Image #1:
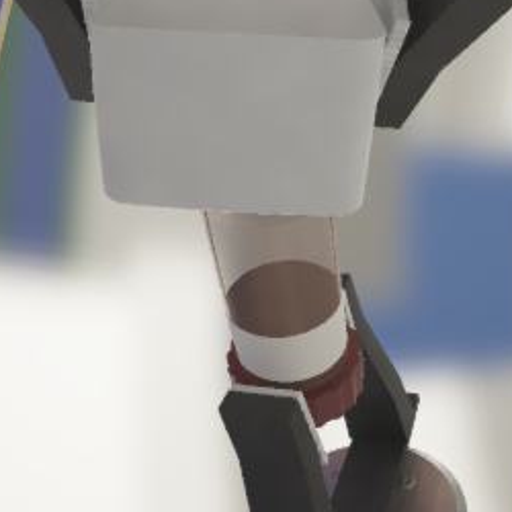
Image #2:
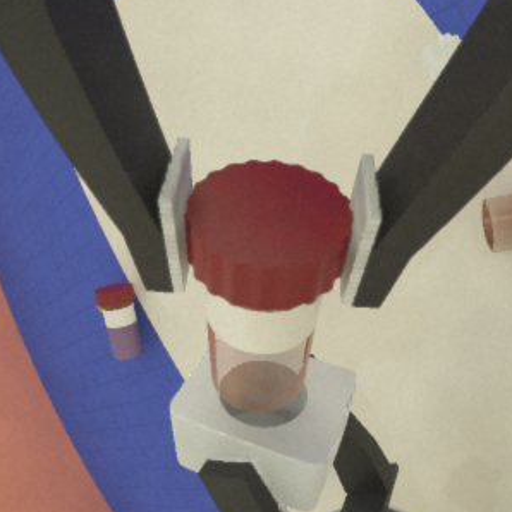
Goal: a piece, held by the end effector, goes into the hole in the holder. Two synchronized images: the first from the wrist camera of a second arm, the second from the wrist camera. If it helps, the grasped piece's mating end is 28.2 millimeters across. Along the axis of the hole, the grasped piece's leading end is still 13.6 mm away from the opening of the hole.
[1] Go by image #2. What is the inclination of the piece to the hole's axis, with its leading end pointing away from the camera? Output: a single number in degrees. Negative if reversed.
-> 11
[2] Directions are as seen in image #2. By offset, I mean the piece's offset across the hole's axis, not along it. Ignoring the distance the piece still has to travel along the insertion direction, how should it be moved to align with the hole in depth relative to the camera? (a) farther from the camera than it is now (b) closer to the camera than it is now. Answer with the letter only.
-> a
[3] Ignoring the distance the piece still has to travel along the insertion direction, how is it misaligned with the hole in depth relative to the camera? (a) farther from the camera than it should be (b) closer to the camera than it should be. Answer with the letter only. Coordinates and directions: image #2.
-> b
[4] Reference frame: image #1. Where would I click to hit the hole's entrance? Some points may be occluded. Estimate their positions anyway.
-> x=243, y=130
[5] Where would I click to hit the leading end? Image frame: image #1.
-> x=263, y=186
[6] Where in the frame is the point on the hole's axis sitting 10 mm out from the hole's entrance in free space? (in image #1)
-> x=242, y=172
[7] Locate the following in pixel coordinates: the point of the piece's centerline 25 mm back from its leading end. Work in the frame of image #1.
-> x=279, y=276
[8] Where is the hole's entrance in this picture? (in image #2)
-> x=263, y=391
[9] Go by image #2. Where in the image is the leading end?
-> x=258, y=372
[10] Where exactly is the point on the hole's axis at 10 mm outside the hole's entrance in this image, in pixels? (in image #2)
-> x=264, y=371
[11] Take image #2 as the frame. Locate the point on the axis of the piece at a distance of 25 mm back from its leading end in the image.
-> x=261, y=322
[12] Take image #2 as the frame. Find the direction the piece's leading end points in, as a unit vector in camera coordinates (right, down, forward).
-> [-0.14, 0.72, 0.68]
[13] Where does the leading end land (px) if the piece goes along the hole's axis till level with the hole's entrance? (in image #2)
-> x=256, y=401
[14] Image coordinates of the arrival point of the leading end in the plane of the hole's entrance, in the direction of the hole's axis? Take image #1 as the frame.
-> x=266, y=130
